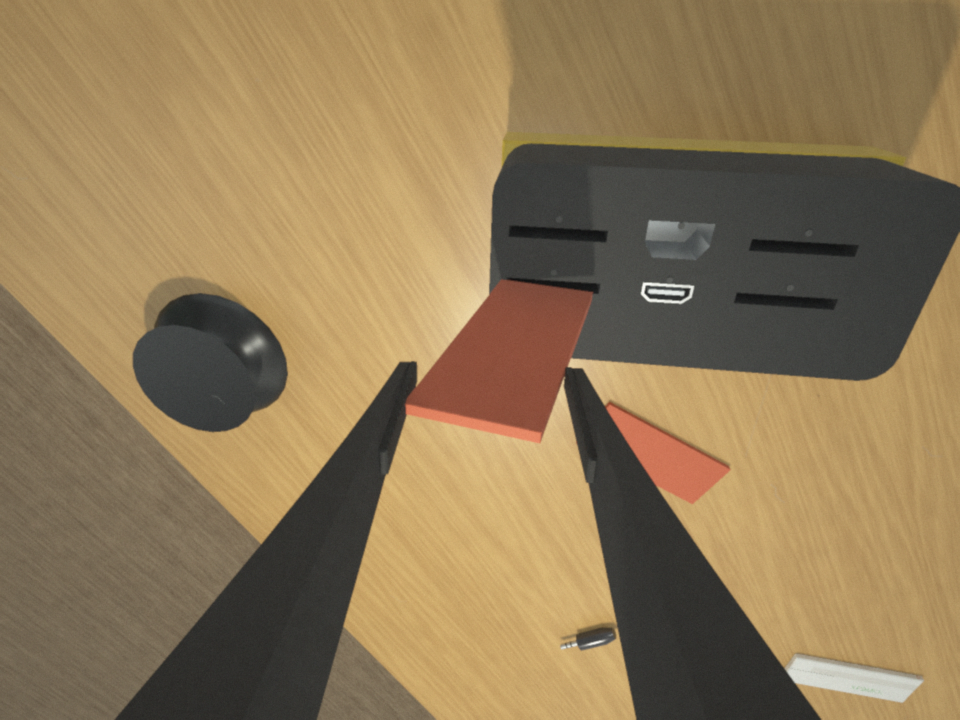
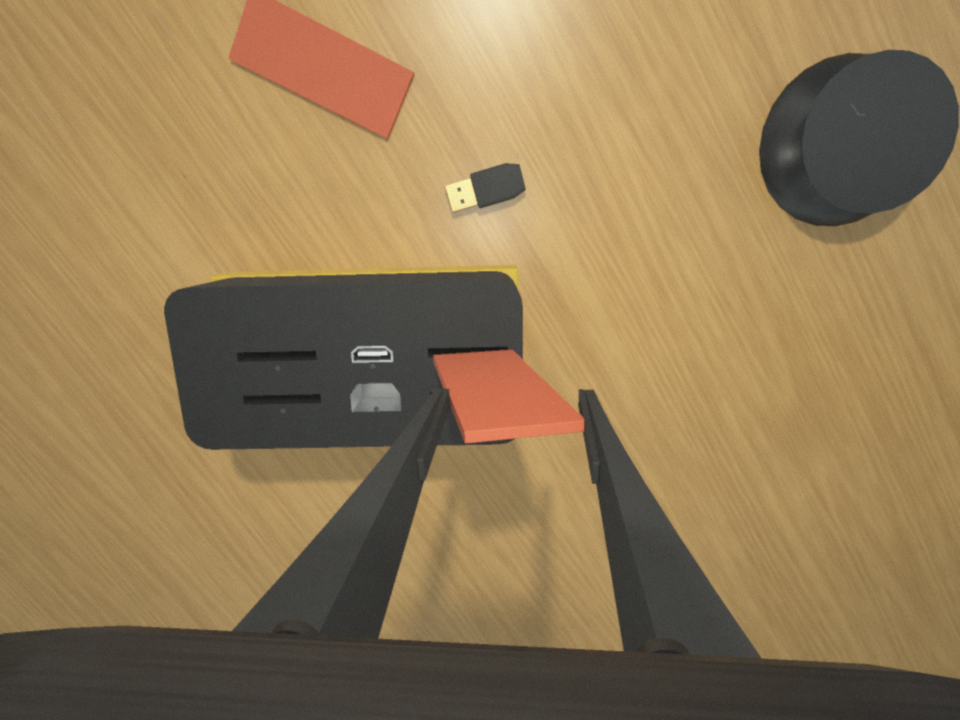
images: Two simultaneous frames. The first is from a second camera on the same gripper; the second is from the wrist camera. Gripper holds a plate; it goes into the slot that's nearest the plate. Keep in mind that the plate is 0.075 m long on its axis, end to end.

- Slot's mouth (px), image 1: [552, 285]
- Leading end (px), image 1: [545, 289]
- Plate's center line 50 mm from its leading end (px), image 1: [503, 364]
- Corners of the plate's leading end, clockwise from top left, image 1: [501, 279], [592, 292], [591, 300], [500, 287]
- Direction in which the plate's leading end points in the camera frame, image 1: [0.31, -0.47, 0.83]
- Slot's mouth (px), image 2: [467, 352]
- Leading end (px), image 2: [473, 356]
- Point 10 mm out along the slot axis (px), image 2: [467, 358]
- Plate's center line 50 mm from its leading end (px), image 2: [503, 398]
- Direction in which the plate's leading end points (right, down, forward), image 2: [-0.18, -0.25, 0.95]
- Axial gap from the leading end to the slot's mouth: 5 mm
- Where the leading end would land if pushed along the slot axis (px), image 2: [473, 353]
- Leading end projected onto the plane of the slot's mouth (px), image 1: [545, 284]
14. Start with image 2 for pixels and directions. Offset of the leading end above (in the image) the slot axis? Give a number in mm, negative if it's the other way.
0
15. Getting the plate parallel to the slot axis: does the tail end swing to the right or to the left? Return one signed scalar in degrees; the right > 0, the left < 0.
-11.2
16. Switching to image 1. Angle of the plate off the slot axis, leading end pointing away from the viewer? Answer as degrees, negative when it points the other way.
0.9
